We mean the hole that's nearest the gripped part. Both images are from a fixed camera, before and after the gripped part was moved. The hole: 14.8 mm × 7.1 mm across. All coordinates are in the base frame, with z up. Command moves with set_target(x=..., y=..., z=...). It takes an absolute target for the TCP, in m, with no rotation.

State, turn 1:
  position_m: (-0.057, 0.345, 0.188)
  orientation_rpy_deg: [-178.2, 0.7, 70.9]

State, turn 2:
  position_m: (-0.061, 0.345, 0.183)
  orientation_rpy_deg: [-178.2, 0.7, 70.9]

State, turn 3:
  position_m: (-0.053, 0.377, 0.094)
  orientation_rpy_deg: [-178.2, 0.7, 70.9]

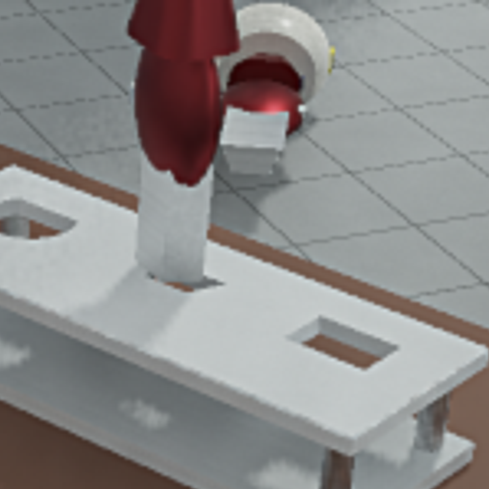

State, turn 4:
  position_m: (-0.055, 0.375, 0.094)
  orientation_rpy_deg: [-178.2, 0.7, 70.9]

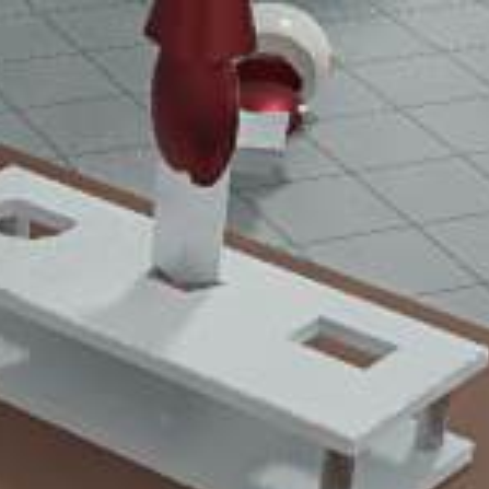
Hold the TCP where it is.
set_target(x=-0.055, y=0.375, z=0.094)
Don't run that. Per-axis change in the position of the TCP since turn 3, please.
(-0.002, -0.002, 0.000)
